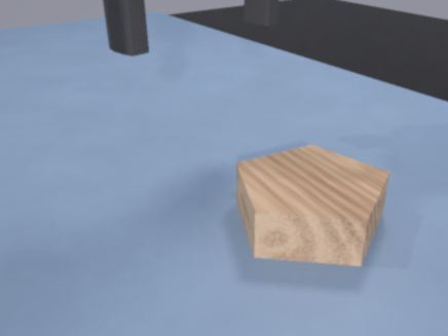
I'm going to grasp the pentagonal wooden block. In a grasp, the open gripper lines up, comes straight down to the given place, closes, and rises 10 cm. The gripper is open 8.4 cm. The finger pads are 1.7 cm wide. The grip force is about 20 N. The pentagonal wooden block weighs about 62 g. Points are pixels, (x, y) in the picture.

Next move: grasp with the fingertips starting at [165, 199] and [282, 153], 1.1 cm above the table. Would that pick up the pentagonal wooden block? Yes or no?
No
